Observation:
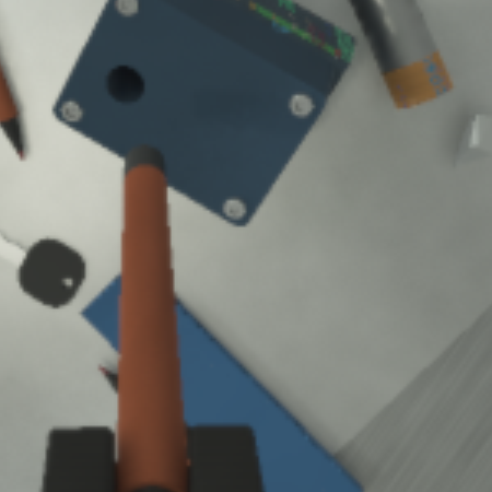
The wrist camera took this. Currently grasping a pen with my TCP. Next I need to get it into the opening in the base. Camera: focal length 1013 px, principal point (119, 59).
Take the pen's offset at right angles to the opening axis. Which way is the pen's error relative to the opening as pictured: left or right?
Right

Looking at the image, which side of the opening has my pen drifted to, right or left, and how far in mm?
Right, 18 mm

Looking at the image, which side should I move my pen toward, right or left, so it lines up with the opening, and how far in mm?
Left, 18 mm

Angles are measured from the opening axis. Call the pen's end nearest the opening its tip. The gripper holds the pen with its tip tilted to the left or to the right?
The tip is tilted to the left.

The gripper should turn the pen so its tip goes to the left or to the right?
So the tip goes to the right.

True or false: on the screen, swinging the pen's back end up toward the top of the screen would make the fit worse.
True

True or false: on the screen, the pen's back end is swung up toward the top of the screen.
True
